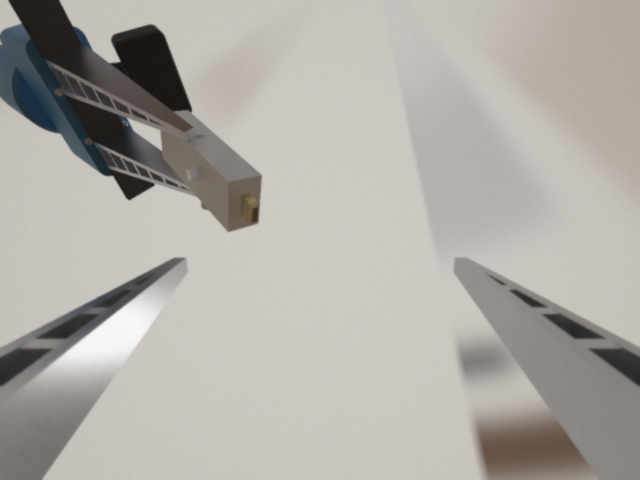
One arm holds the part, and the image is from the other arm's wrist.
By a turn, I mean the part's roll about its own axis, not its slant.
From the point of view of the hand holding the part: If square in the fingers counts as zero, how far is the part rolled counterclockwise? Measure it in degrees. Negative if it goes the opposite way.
17
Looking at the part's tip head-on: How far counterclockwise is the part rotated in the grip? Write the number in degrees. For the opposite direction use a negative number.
-17
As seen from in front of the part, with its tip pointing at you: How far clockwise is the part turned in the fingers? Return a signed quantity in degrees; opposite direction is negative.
17
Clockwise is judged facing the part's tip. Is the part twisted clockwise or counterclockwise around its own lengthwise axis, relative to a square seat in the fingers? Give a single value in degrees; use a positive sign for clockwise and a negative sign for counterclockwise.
17
